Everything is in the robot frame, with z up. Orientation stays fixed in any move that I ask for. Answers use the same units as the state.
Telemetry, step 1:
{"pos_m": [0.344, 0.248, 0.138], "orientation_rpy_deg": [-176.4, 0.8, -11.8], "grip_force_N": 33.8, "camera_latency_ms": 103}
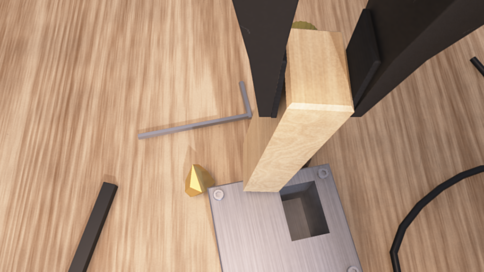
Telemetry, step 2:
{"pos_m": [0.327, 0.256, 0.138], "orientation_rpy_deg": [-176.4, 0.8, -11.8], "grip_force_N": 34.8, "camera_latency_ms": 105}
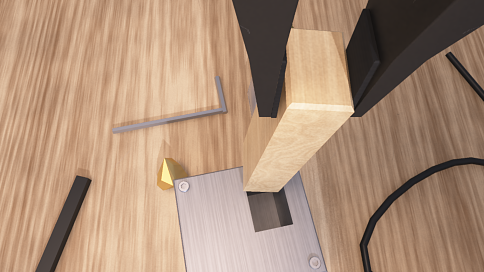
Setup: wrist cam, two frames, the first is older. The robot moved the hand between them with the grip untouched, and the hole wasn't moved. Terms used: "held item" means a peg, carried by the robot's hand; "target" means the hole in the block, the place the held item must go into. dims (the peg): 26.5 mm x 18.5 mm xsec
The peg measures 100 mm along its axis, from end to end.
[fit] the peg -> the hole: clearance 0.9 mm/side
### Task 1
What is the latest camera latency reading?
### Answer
105 ms
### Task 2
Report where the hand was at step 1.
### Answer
[0.344, 0.248, 0.138]
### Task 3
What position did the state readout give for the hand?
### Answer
[0.327, 0.256, 0.138]
